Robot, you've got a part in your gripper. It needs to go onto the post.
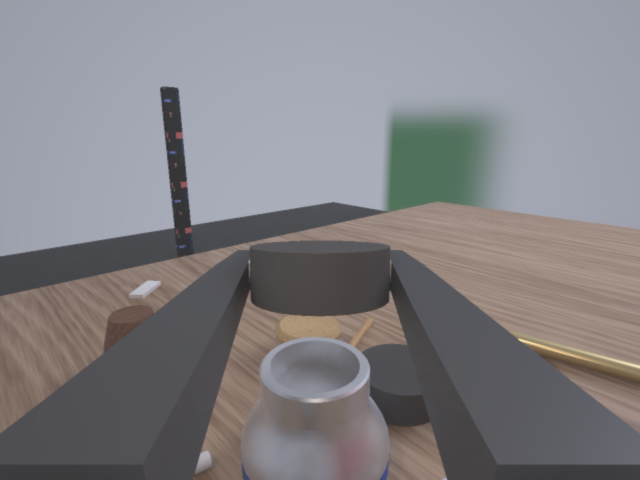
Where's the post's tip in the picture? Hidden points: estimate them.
[314, 363]
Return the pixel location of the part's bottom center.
[320, 297]
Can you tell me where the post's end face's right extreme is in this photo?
[367, 363]
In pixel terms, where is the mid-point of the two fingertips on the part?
[319, 260]
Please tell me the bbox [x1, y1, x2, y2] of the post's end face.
[261, 337, 367, 398]
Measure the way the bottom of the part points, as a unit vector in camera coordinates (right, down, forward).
[0.00, 1.00, 0.08]
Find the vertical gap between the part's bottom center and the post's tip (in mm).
43 mm
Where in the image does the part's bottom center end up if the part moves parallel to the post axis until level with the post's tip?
[320, 385]
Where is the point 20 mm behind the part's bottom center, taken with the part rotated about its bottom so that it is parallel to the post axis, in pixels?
[320, 252]
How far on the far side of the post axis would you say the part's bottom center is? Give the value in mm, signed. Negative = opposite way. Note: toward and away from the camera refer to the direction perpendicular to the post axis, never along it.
-17
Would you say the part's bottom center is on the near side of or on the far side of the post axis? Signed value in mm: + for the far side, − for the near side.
-17
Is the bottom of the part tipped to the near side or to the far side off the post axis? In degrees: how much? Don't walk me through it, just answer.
near side, 11°
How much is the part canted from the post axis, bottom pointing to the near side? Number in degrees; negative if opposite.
11
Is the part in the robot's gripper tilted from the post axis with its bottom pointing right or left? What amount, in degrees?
0°
